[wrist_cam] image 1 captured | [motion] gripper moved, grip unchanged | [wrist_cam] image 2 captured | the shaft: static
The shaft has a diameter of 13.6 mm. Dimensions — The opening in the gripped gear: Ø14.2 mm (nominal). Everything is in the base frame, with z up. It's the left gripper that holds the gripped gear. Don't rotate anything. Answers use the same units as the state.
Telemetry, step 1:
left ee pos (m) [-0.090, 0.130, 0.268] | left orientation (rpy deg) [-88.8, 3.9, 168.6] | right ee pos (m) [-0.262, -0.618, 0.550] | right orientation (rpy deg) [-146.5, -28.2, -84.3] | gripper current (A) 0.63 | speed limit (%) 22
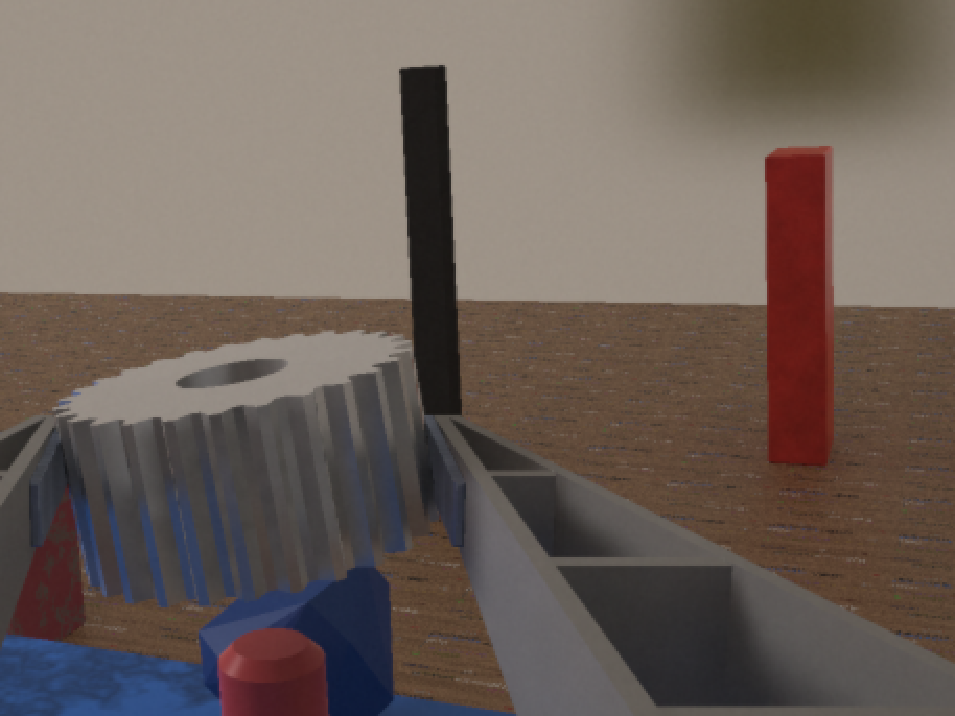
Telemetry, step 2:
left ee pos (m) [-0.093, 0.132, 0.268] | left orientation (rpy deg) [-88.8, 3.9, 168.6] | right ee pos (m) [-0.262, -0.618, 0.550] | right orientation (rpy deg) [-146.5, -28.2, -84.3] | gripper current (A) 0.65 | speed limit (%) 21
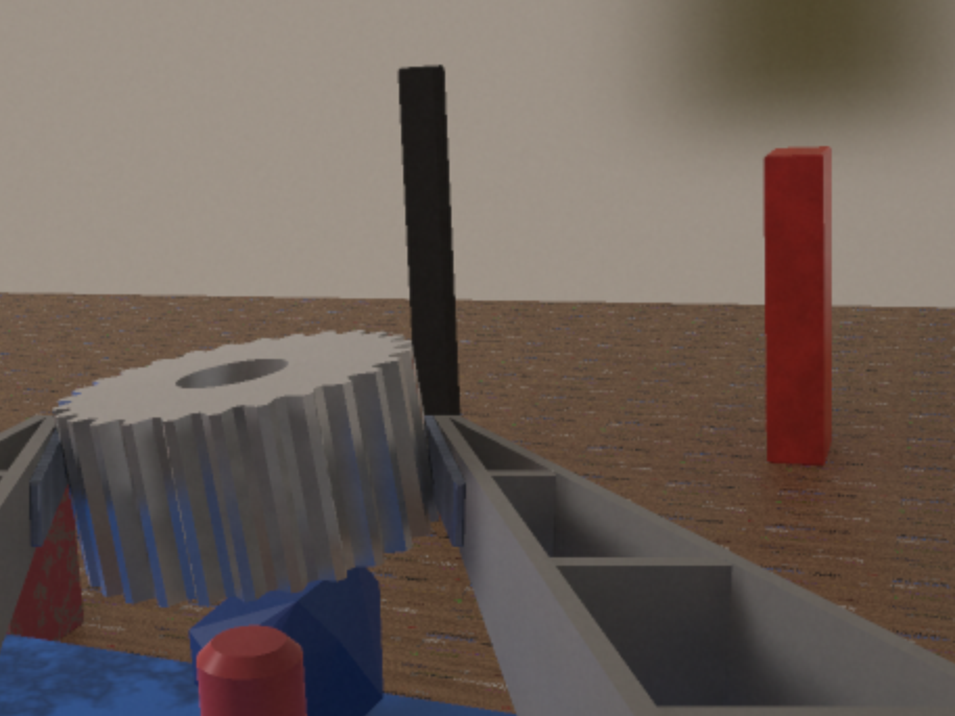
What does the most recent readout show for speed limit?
21%
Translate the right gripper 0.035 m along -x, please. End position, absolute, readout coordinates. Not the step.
[-0.297, -0.618, 0.550]
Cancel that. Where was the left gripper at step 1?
[-0.090, 0.130, 0.268]
